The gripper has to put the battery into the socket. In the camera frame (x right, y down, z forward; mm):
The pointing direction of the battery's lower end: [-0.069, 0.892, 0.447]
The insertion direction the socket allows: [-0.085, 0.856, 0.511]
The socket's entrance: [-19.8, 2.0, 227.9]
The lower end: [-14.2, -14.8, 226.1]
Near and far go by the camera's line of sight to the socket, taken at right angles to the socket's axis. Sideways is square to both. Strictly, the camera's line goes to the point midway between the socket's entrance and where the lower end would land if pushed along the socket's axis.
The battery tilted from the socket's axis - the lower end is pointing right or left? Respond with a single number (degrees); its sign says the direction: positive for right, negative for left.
1
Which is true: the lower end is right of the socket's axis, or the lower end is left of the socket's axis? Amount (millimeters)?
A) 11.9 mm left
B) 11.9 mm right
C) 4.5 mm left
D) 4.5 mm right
D
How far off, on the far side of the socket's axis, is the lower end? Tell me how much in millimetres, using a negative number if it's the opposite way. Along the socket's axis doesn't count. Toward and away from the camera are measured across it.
7.0
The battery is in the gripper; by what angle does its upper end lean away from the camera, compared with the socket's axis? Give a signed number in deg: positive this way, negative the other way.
4
